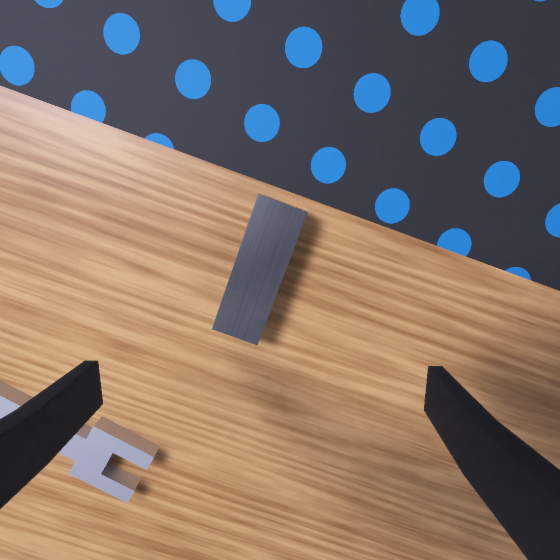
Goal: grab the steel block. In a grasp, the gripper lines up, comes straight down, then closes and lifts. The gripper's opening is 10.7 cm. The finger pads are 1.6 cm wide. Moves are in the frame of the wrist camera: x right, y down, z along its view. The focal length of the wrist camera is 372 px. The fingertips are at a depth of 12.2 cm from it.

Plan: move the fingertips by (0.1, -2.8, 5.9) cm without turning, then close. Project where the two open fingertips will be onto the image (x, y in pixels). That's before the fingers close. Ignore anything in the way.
(160, 293) and (379, 295)

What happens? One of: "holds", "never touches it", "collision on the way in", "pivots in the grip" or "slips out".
holds
